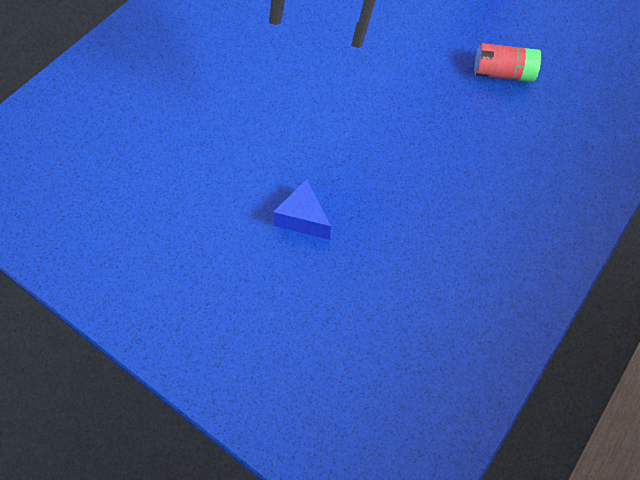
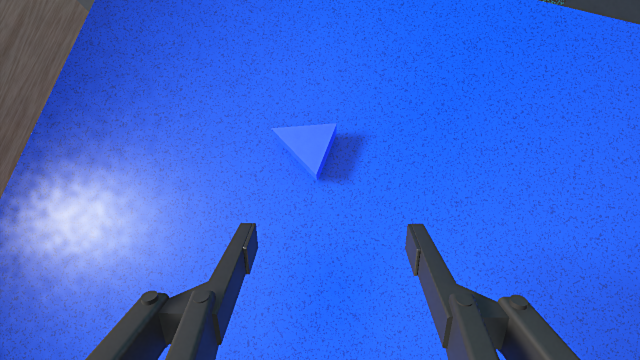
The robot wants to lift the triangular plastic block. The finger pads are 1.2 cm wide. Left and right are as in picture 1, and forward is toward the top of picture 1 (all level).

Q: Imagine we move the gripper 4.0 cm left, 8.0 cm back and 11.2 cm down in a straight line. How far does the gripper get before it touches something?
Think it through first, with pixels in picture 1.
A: Path of the gripper's tip: [315, 34] to [268, 196]
Height above the table: 15.2 cm to 4.0 cm
Nothing is in the way.
Answer: All the way
